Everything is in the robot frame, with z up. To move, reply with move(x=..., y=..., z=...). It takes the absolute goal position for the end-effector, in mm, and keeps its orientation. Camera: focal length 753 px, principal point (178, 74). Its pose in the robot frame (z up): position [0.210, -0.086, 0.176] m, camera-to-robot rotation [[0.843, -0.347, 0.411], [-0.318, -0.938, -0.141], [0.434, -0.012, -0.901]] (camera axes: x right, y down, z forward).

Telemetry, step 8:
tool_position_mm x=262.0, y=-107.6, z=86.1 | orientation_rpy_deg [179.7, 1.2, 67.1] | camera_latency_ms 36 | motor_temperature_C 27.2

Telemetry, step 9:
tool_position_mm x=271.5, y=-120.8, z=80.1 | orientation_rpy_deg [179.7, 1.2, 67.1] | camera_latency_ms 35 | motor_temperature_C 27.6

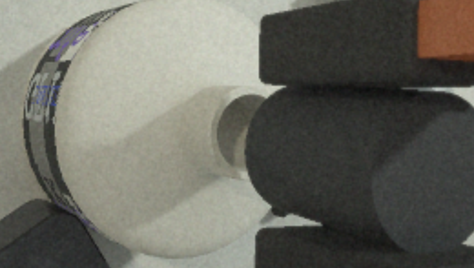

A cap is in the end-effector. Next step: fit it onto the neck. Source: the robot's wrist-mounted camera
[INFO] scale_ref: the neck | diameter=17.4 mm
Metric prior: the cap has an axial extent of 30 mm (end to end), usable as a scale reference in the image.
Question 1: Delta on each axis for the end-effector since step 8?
x=9.5, y=-13.2, z=-6.0

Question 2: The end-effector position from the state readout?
x=271.5, y=-120.8, z=80.1

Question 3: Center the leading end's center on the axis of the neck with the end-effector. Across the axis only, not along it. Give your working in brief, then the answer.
Now at x=271.5, y=-120.8, z=80.1
Move by x=1.3, y=1.0, z=0.0
x: 271.5 + 1.3 = 272.8
y: -120.8 + 1.0 = -119.8
z: 80.1 + 0.0 = 80.1
=> move(x=272.8, y=-119.8, z=80.1)
